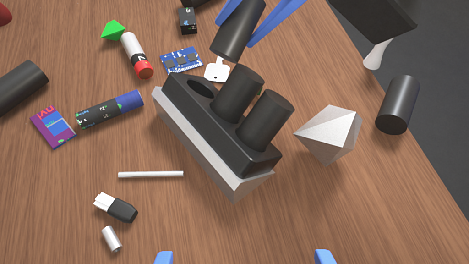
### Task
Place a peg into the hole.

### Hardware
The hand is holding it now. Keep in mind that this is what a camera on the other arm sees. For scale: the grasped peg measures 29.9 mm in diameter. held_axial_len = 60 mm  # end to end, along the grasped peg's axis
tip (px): [223, 56]
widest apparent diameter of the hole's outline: 31 px
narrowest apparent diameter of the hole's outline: 11 px
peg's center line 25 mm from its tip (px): [235, 32]
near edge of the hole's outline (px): [198, 93]
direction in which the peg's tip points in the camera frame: [-0.45, 0.89, 0.05]
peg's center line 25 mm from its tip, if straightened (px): [237, 33]
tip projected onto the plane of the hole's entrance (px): [203, 88]
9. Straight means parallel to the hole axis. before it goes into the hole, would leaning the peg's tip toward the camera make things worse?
yes
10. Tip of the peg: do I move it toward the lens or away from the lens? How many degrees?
Away from the lens, 22°
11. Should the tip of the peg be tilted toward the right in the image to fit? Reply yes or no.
no
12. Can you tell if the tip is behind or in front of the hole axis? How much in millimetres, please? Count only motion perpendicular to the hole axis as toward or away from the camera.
Unclear from this view: somewhere between 1.0 mm in front and 12.0 mm behind. I'd look again from closer, or from another side.
